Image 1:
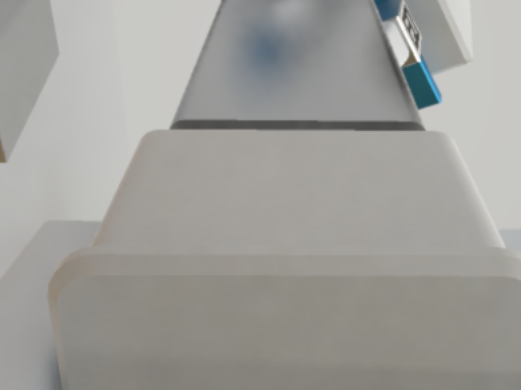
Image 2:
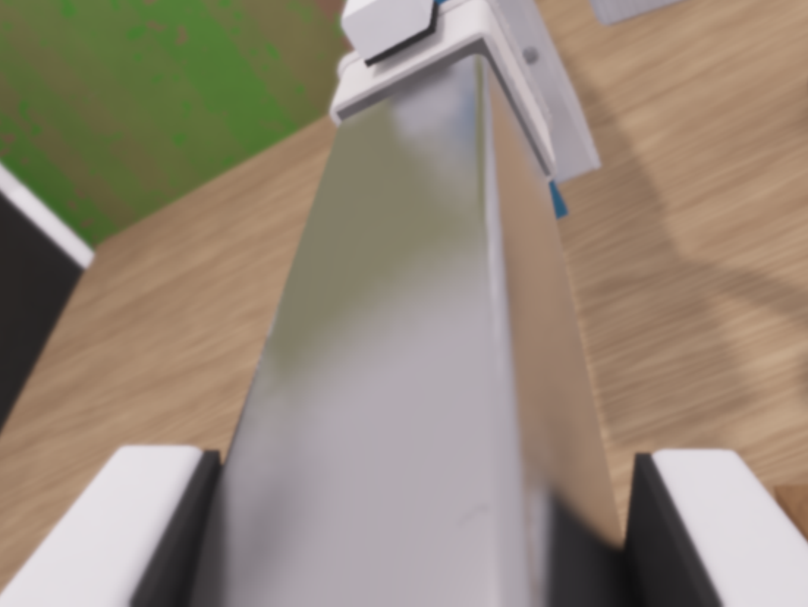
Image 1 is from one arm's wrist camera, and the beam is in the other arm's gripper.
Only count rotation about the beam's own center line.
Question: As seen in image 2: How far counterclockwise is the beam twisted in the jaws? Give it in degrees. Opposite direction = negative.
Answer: +29
